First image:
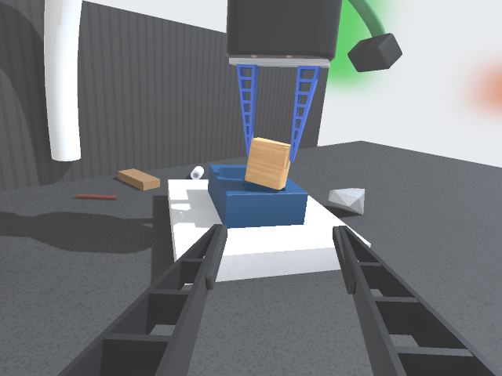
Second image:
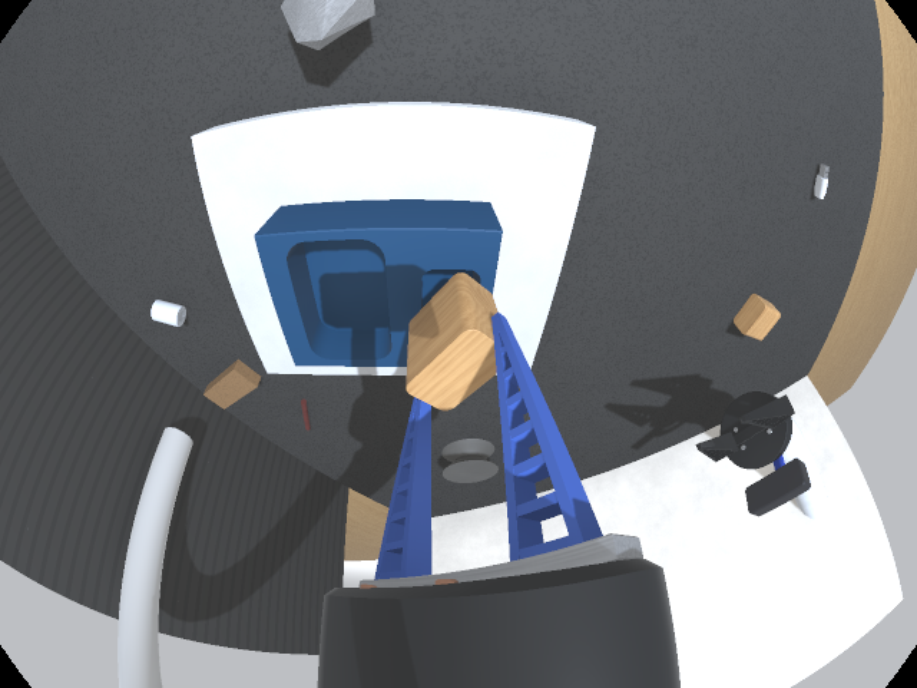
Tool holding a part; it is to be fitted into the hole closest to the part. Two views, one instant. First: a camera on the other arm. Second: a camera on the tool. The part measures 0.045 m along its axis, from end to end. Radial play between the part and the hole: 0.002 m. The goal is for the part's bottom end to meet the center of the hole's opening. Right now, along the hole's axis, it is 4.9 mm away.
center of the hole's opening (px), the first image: x=263, y=187
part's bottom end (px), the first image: x=264, y=182
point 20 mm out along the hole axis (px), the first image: x=265, y=169
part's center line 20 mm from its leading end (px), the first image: x=268, y=165
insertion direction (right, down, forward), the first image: [-0.08, 0.94, 0.32]
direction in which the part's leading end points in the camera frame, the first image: [-0.17, 0.94, 0.29]
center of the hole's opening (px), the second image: x=449, y=307
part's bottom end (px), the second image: x=450, y=311
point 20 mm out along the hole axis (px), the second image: x=451, y=333
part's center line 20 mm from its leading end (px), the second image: x=453, y=336
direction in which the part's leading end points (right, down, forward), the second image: [-0.08, -0.63, 0.78]
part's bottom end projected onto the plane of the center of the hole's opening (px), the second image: x=449, y=305
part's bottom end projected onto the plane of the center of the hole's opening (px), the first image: x=264, y=187
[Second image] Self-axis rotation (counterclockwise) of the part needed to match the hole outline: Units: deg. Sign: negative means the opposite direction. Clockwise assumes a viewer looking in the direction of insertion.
38
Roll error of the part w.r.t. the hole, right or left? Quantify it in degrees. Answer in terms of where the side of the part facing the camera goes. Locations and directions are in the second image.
38° right
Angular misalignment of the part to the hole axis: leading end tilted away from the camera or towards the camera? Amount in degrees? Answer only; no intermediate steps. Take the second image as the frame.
5° away
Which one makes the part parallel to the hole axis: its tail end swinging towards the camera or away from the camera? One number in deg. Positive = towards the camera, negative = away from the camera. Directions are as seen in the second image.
-5
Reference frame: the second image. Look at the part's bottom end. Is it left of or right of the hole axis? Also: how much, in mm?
0 mm
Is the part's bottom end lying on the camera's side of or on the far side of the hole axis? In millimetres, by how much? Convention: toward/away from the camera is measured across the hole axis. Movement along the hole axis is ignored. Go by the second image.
1 mm to the camera's side
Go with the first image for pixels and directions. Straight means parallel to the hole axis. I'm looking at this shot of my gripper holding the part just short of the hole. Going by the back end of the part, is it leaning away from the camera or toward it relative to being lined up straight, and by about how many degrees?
Away from the camera, 2°
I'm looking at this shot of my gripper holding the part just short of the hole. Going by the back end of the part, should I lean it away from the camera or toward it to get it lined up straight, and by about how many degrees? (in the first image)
Toward the camera, 2°
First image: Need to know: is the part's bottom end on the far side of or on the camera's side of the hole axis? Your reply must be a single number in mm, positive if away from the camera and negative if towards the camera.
0
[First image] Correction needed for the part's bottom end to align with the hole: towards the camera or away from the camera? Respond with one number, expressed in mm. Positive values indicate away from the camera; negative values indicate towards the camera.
0
